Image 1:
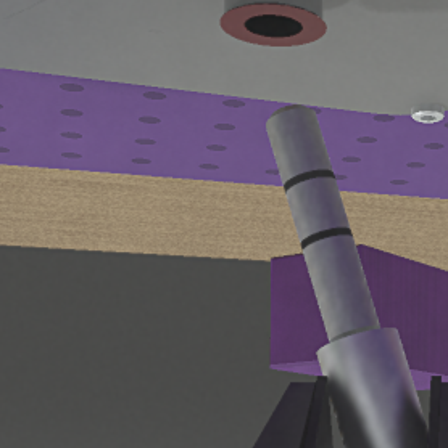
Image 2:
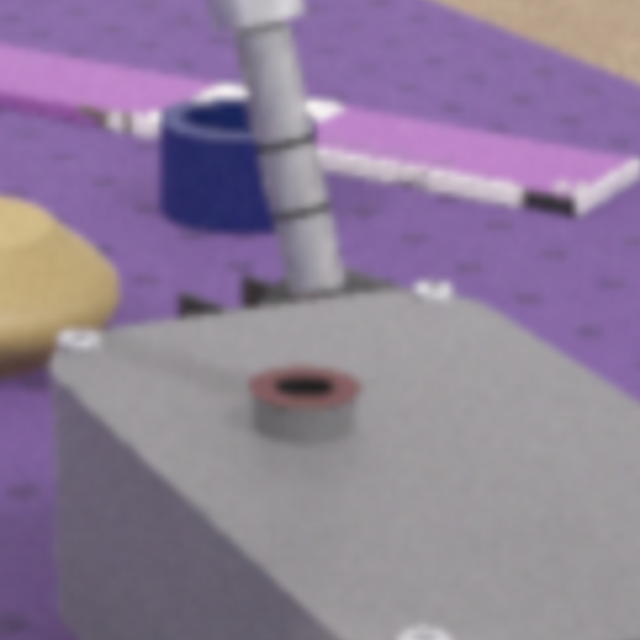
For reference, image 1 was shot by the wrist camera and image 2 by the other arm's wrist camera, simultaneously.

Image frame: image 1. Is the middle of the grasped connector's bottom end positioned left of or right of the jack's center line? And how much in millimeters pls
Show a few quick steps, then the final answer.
Tip at (288, 112), jack at (273, 26)
Gap along the axis ≈ 9.5 mm
Pushed straight in, it lands at (289, 37)
Its miss has a component of 15.7 px right
Scale that way ≈ 8.29 px/mm
Offset = 15.7 / 8.29 = 1.9 mm
=> right, 1.9 mm
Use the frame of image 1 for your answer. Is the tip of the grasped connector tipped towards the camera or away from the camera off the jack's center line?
away
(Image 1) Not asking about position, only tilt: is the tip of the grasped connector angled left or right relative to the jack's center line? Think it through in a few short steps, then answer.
Tip at (288, 112)
30 mm back along its center line: (357, 341)
If it were straight, that would be at (286, 353)
The difference has a component of 70.2 px right
At about 8.37 px/mm, that's 70.2 / 8.37 = 8.4 mm
Its tail end leans asin(8.4 / 30) = 16° that way, so its tip points left
=> left
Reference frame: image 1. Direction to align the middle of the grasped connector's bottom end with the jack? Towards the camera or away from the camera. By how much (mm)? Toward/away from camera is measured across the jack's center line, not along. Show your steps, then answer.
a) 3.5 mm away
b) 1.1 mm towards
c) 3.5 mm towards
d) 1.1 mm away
Image 1: tip at (288, 112), jack at (273, 26)
Image 2: tip at (319, 294), jack at (304, 386)
Let g be the gap along the axis, d the offset away from image 1's camera, and s the offset to the right in image 1
s ≈ 1.9 mm
In image 1 it looks 10.1 mm out along the axis: 0.92 g + 0.38 d = 10.1
In image 2 it looks 1.5 mm across the axis (right is positive): 0.78 d - 0.63 s = 1.5
Solving: g = 9.6 mm, d = 3.5 mm
=> c
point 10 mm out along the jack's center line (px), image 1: (272, 106)
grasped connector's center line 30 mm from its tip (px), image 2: (259, 21)
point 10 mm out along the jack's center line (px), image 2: (305, 301)
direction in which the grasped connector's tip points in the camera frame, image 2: [0.19, 0.94, 0.30]
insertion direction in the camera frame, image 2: [-0.05, 0.89, 0.45]
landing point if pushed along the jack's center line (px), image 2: (318, 375)
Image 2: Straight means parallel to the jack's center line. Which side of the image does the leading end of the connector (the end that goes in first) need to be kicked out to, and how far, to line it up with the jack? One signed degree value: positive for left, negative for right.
13°
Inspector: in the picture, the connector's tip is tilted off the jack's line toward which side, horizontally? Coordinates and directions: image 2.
Right
